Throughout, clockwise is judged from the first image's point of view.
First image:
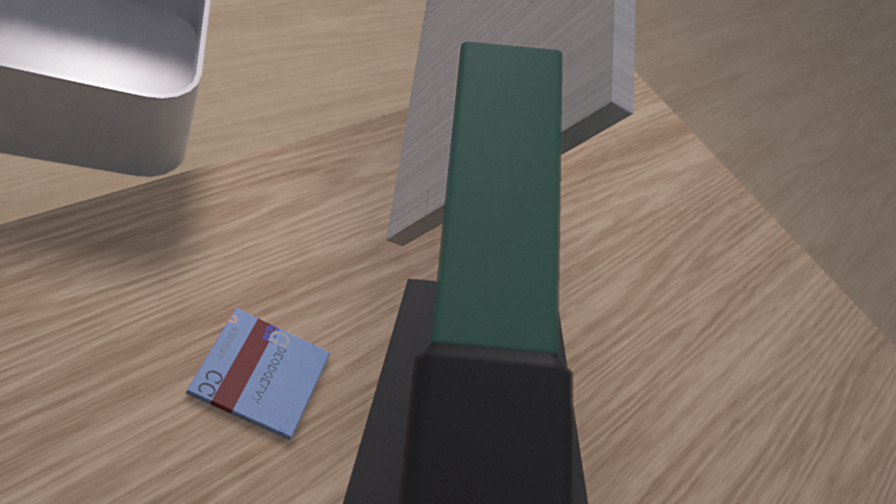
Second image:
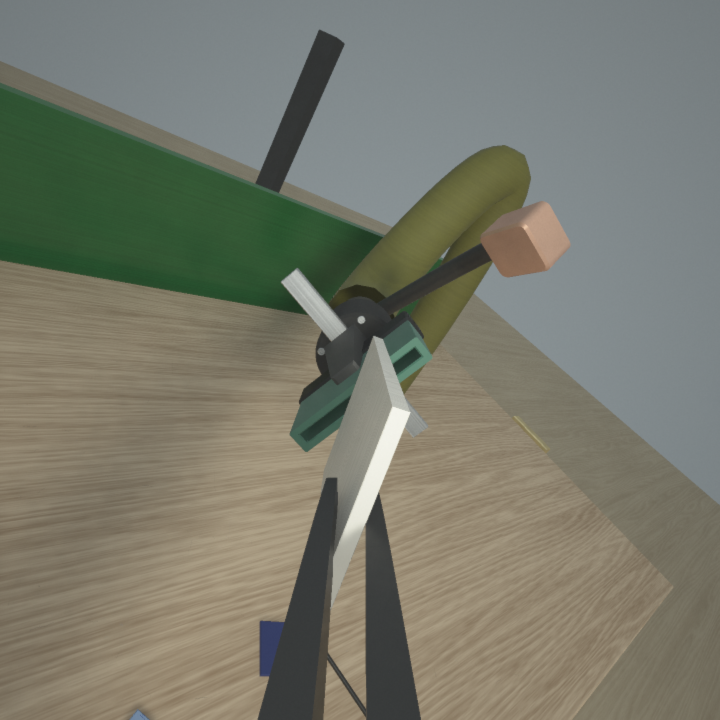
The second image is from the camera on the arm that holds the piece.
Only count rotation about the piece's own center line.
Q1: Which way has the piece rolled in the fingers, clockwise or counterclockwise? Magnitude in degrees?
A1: 20° counterclockwise
